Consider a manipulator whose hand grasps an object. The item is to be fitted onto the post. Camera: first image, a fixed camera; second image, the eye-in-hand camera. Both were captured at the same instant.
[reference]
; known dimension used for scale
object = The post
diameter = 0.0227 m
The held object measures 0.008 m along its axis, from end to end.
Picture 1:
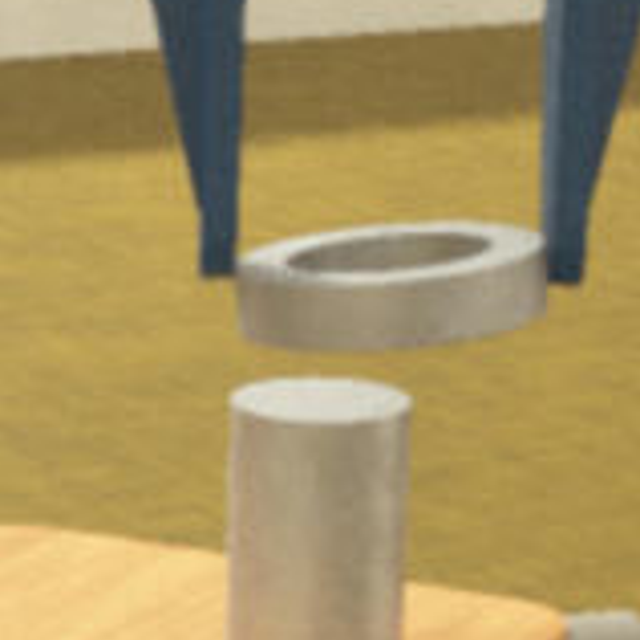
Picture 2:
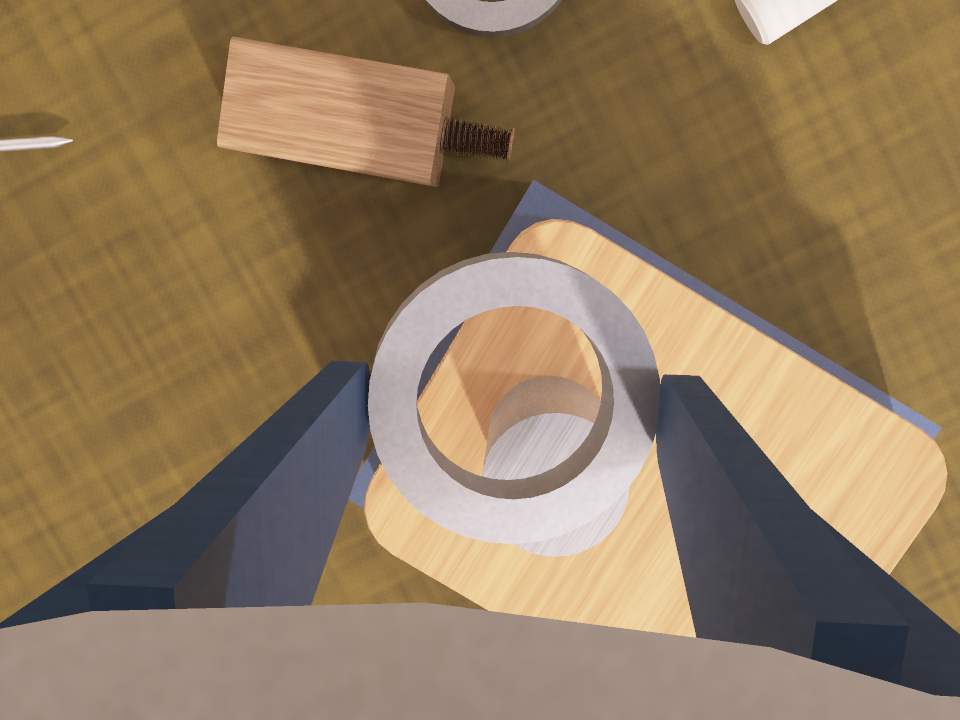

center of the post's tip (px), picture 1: [321, 399]
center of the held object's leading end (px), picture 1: [394, 319]
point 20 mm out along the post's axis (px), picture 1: [325, 243]
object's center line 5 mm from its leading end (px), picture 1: [391, 278]
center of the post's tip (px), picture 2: [555, 485]
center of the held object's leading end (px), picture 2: [509, 390]
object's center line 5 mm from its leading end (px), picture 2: [513, 398]
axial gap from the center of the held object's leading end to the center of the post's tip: 14 mm
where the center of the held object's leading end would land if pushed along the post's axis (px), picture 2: [510, 373]
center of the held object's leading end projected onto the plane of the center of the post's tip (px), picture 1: [390, 434]

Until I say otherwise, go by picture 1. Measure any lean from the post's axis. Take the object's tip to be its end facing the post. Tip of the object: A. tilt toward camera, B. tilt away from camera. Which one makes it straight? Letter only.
B

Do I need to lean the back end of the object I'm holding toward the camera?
Yes.

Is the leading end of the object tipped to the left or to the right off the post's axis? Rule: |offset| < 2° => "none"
right

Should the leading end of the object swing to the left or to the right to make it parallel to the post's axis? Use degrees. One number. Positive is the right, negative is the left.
-6

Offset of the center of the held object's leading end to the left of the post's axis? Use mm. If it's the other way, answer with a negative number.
-9

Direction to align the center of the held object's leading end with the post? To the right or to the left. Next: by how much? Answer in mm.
9 mm left

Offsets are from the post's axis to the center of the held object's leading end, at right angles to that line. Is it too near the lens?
Yes

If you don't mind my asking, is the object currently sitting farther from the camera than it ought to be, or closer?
closer
